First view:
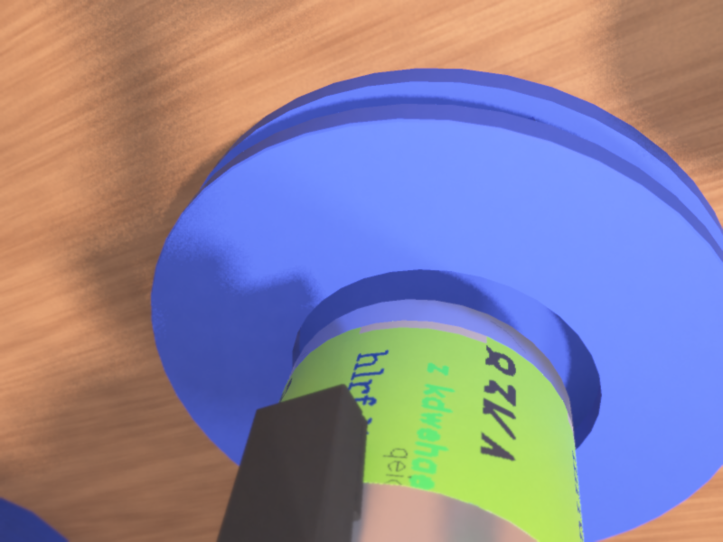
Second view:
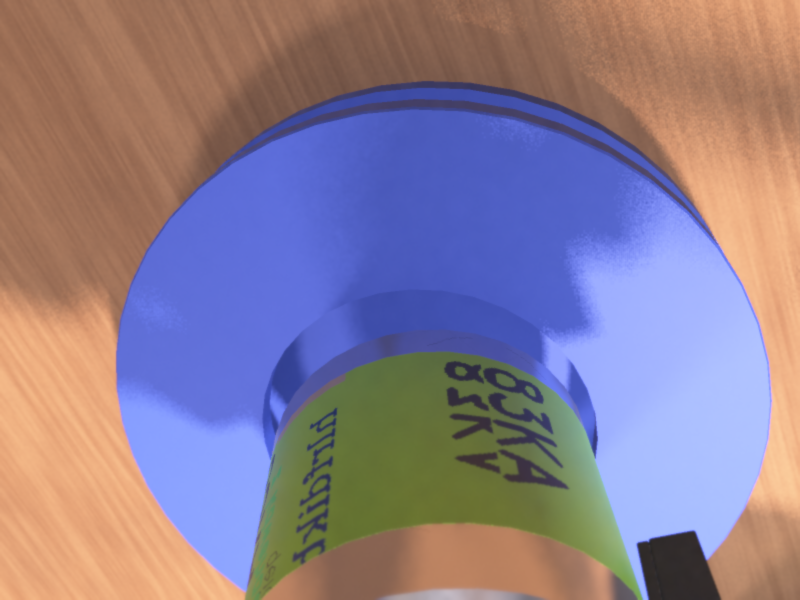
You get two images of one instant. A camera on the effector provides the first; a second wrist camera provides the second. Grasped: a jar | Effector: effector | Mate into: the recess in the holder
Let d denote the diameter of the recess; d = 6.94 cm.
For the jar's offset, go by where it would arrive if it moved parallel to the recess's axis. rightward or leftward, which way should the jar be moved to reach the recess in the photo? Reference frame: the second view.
leftward
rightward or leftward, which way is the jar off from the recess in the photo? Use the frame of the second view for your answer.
rightward
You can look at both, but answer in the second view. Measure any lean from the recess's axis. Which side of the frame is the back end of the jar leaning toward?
Right
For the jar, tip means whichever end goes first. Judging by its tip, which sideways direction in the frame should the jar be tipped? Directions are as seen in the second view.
Right
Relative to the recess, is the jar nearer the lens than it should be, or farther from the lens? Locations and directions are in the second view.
Nearer
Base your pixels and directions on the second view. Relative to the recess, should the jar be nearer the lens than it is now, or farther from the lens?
Farther
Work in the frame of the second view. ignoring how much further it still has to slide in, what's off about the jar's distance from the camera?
it's too close
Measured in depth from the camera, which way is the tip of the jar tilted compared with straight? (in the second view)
Toward the camera
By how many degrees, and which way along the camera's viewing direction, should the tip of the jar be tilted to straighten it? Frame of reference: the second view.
2° away from the camera
